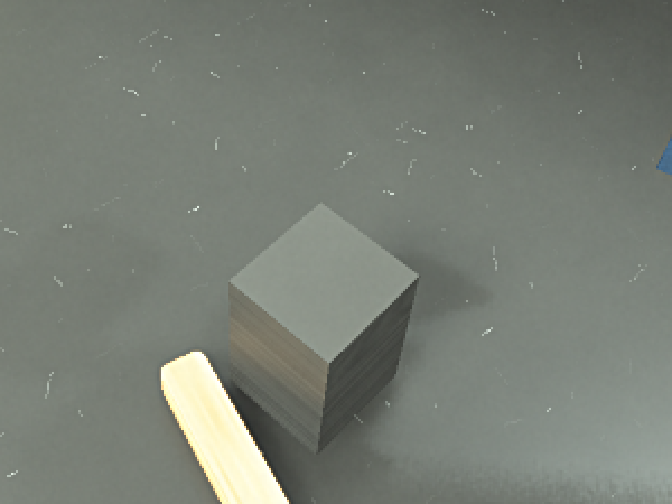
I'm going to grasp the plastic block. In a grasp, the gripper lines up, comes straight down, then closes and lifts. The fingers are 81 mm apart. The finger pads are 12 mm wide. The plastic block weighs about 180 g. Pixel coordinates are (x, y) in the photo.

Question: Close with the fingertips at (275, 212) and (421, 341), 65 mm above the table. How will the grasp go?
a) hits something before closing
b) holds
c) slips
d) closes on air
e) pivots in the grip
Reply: b
